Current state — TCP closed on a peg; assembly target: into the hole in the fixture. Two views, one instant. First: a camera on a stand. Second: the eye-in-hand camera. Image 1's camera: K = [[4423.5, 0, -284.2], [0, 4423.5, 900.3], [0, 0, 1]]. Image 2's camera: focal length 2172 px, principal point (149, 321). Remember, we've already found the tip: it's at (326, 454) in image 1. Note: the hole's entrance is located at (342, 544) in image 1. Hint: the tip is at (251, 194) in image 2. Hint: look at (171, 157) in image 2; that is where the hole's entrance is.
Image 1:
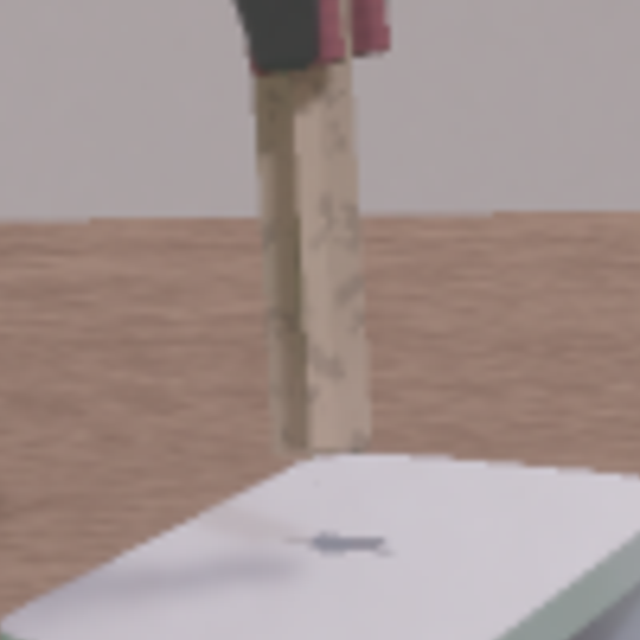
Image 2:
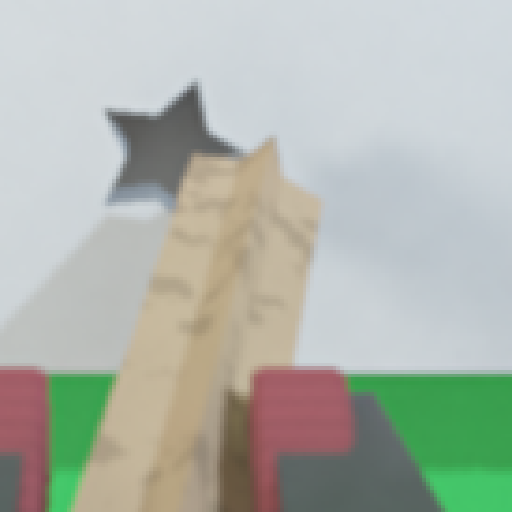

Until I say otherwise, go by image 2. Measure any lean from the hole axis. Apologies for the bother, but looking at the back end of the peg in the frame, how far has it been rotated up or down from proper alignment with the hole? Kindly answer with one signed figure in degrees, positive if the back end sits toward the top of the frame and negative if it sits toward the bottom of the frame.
-9°

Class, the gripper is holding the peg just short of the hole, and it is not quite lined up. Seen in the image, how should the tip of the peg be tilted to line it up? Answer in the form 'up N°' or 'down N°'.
down 9°

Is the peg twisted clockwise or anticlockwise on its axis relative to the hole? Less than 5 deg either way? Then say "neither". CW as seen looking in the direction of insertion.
neither

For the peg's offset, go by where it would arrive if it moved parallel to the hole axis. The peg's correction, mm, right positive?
-5.9 mm

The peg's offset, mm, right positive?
5.9 mm

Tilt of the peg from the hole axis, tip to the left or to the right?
right

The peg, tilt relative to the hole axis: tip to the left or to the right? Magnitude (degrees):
right, 8 deg
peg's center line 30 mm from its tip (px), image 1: (310, 150)
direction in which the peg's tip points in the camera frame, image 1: [0.06, 1.00, 0.07]
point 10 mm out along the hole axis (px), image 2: (172, 186)
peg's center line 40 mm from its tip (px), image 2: (183, 458)
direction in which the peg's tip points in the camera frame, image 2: [0.14, -0.43, 0.89]
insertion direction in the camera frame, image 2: [0.00, -0.29, 0.96]
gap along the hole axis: 9.9 mm
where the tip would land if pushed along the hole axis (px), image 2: (246, 165)
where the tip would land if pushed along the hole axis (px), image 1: (320, 552)

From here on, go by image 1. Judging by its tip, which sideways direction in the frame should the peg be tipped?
Left

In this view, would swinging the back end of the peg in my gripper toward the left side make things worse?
Yes

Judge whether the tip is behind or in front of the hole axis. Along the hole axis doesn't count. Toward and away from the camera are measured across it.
in front

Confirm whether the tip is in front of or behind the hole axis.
in front
